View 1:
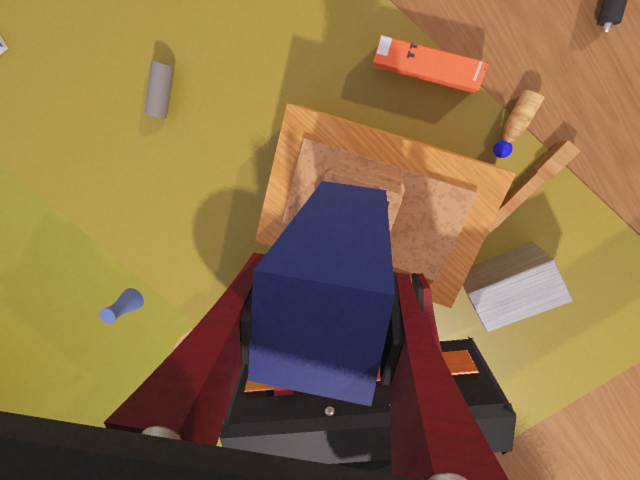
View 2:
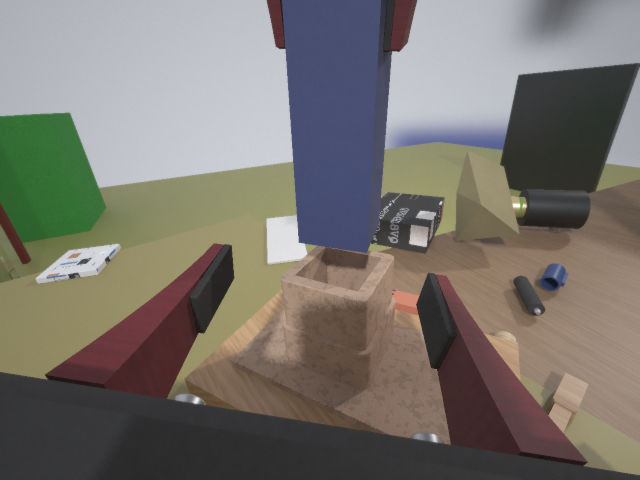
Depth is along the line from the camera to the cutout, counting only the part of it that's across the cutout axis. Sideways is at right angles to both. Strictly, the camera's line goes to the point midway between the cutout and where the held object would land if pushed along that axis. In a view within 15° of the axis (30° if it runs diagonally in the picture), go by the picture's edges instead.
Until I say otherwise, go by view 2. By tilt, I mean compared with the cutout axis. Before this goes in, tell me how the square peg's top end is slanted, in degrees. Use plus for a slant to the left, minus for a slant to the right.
-2°
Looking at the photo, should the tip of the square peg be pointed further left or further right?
It should be pointed further right.
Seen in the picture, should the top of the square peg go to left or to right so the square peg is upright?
left
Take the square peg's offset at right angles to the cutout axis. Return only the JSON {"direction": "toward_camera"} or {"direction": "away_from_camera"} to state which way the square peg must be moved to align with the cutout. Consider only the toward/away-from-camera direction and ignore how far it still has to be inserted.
{"direction": "toward_camera"}
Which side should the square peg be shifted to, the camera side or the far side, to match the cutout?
The camera side, 6 mm.
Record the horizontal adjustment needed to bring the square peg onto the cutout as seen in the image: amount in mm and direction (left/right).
1 mm left
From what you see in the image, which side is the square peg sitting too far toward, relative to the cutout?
The right
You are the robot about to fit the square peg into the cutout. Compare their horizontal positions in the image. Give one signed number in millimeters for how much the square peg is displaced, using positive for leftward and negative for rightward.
-1 mm
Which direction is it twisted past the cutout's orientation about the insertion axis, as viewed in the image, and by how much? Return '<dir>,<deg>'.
counterclockwise,9
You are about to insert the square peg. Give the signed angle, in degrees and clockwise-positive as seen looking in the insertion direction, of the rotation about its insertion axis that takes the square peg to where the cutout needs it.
+9°
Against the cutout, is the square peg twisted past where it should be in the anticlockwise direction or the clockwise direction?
anticlockwise
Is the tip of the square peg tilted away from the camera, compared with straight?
Yes
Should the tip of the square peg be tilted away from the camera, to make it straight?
No
